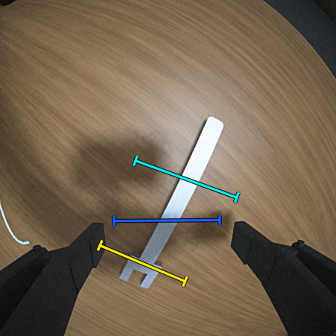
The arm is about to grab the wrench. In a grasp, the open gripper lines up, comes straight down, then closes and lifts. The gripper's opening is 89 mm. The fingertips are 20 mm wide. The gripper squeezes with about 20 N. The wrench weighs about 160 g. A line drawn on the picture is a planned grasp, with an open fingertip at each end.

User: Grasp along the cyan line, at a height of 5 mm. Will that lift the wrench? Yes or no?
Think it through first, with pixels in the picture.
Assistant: Open fingertips: (135, 160) and (236, 197)
Way in: clear.
The fingers overlap it by 3 mm from their tips.
Width at the pads: 14 mm
Once gripped, the pads press on it head-on.
Weight: about 160 g
Center of mass: (168, 220), 37 mm horizontally from the middle of where it's gripped
The pads can hold that.
Answer: Yes
